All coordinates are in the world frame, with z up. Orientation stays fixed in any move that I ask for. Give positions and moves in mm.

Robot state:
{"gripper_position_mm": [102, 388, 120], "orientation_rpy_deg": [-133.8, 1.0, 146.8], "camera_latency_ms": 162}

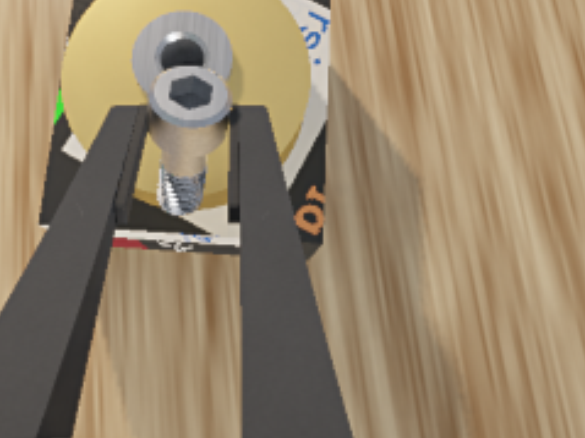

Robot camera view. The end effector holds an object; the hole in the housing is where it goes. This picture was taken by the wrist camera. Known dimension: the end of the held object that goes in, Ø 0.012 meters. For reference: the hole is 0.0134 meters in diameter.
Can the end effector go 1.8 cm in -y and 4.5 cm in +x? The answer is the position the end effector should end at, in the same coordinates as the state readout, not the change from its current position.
[147, 370, 120]
